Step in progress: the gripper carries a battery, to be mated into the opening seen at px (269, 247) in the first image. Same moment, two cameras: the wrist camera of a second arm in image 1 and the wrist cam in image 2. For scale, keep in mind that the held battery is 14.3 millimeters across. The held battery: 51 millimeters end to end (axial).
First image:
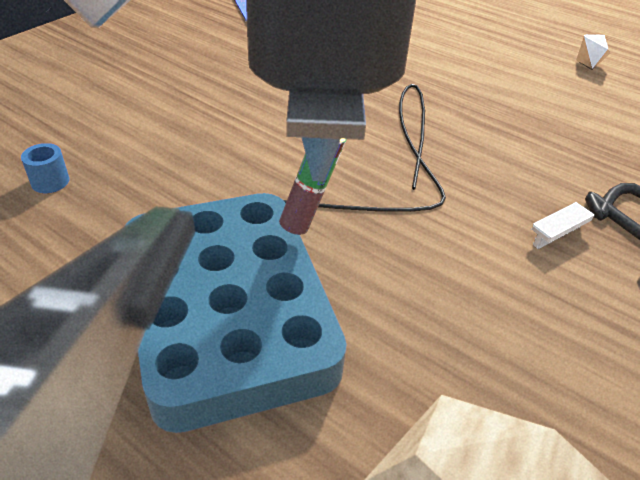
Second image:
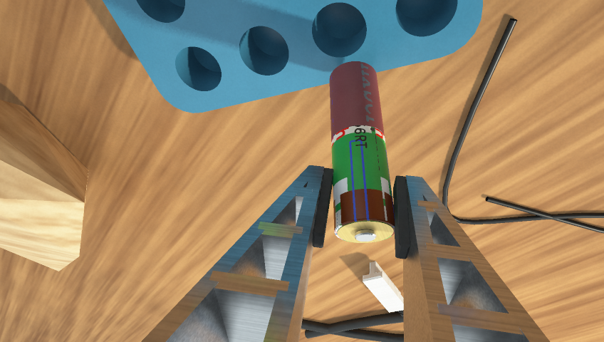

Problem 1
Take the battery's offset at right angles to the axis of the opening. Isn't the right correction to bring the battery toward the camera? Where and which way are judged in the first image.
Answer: Yes
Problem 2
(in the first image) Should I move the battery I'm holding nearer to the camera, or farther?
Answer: I should move it nearer.
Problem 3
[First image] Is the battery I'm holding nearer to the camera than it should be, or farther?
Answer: It's farther than it should be.
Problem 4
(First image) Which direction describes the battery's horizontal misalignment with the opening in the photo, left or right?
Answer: Right
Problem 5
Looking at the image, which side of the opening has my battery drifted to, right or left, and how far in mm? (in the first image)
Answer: Right, 11.0 mm
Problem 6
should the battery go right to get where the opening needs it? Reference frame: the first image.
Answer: no
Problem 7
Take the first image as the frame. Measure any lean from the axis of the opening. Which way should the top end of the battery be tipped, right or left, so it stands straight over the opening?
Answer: It should be tipped left.
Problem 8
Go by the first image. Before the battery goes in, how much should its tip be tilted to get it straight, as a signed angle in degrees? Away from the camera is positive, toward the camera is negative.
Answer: +7°
